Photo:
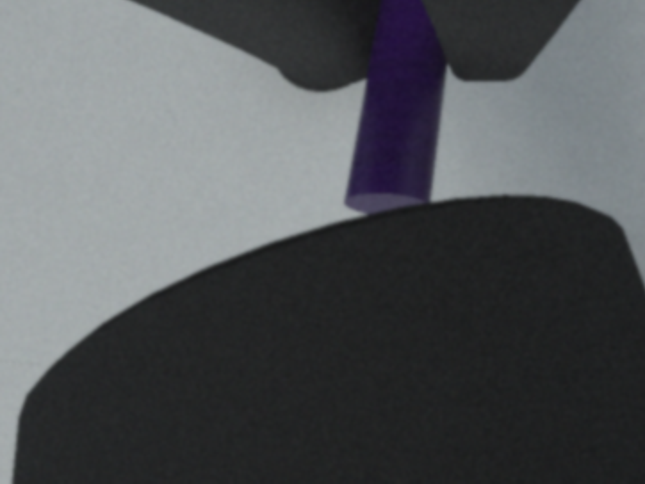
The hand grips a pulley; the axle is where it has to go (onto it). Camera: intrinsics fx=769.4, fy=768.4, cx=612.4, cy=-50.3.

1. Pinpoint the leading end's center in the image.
x=366, y=329
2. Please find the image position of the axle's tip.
x=387, y=205
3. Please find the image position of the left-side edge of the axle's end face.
x=343, y=202
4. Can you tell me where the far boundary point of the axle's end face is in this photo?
x=385, y=216
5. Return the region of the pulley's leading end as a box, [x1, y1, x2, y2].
[23, 187, 620, 447]
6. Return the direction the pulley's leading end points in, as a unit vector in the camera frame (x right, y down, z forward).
[-0.35, -0.73, 0.59]
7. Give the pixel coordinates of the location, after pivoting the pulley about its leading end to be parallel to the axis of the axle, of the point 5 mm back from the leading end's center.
x=352, y=415
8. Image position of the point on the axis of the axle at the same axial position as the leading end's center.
x=367, y=333
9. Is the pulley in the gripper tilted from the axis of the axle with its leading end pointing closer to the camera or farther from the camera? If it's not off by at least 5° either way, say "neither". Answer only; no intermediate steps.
Farther
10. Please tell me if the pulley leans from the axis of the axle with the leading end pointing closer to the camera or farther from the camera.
Farther
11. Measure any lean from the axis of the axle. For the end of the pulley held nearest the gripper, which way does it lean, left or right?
right
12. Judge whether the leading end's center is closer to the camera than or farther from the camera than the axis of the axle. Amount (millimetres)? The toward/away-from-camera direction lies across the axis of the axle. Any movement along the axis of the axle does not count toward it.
2 mm closer
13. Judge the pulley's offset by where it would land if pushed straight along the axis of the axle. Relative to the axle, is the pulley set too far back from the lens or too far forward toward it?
Too far forward toward the lens, 2 mm.
